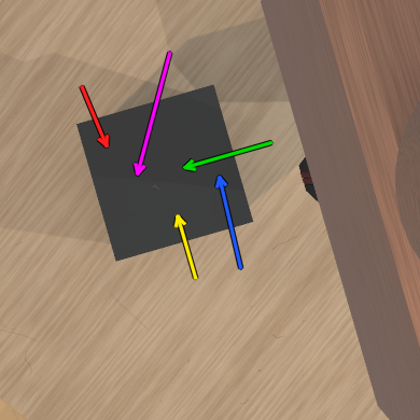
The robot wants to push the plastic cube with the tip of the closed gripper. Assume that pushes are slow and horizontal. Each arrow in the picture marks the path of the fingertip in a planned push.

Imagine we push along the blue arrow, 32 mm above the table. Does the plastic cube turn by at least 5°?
Yes.
